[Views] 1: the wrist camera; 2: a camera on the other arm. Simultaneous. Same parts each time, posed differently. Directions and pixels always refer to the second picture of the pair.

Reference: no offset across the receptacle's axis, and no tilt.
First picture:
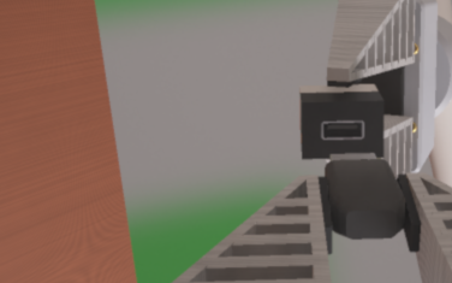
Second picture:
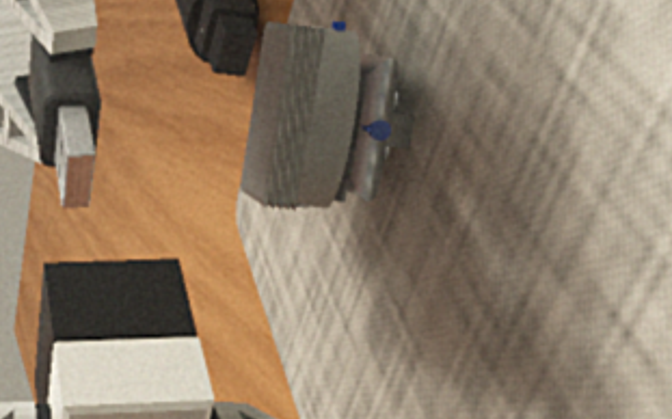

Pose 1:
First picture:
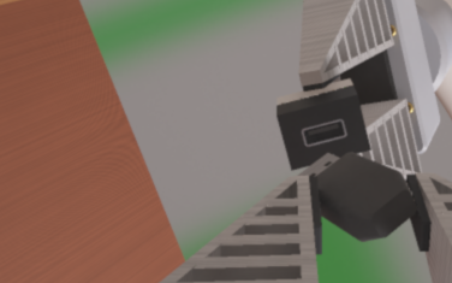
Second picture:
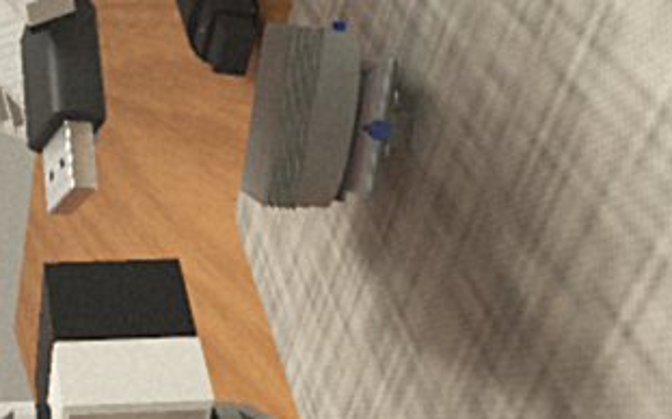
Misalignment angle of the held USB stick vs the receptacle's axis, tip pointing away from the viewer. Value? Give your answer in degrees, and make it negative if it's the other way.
23.5
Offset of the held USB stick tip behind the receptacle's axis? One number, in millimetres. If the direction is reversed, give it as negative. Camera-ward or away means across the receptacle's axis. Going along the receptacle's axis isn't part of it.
4.4
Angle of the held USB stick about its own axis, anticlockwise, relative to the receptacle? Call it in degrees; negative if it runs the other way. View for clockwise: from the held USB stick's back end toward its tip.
13.6
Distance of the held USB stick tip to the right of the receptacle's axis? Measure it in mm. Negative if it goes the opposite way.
-1.6

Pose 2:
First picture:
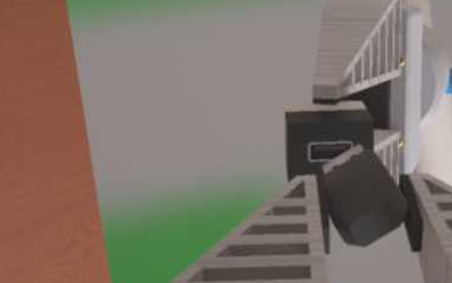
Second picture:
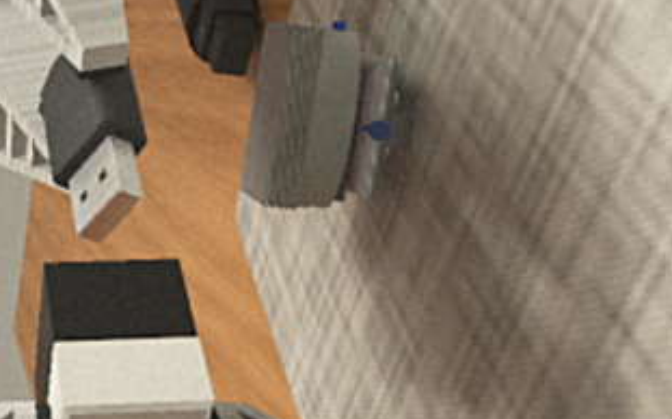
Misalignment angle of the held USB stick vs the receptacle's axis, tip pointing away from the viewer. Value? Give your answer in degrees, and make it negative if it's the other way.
2.2
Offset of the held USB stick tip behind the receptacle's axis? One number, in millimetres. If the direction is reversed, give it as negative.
-1.0
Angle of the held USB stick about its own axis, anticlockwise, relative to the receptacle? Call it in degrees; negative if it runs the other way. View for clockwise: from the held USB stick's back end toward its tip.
29.1
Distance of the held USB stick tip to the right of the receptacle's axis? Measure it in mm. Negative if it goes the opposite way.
3.8

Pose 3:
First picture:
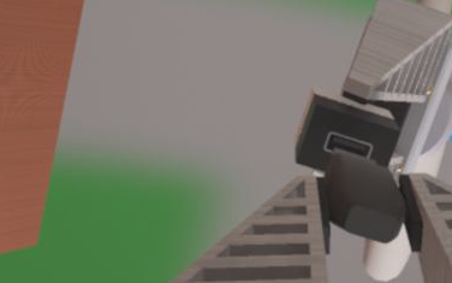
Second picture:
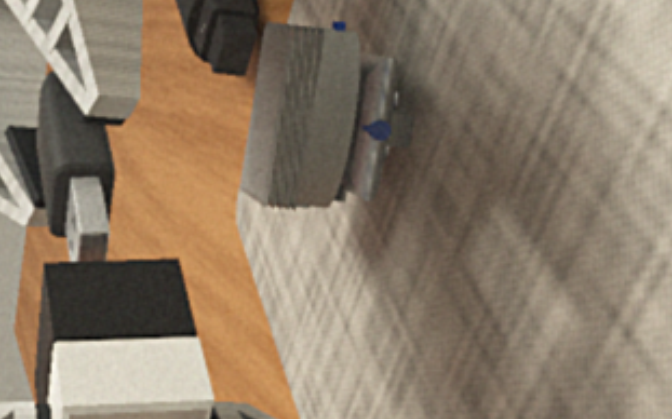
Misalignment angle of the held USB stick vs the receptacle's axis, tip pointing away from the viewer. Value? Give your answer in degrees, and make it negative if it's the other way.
0.2
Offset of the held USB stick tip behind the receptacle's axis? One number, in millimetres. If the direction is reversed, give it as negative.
0.0
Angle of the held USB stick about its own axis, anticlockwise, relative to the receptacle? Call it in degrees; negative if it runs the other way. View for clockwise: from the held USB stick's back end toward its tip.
0.0
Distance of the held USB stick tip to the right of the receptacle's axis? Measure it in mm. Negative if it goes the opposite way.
0.0

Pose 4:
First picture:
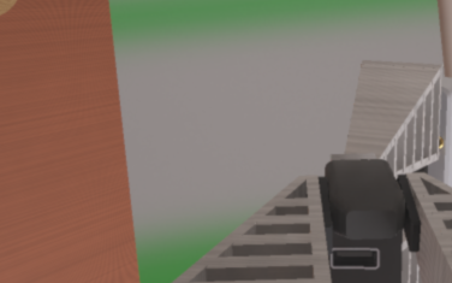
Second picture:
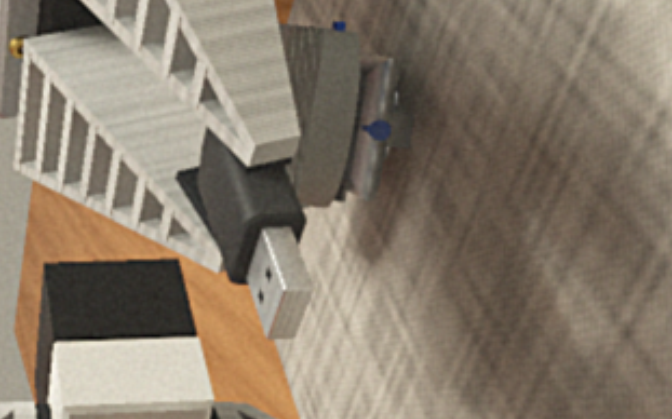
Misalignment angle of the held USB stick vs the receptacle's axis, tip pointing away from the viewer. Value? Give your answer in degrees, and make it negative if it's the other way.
3.1
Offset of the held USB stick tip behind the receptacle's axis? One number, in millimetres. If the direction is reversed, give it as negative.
9.2
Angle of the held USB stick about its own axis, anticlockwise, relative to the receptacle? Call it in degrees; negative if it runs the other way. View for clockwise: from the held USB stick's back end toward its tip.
1.2
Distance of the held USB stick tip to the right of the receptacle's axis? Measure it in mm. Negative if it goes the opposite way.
26.1
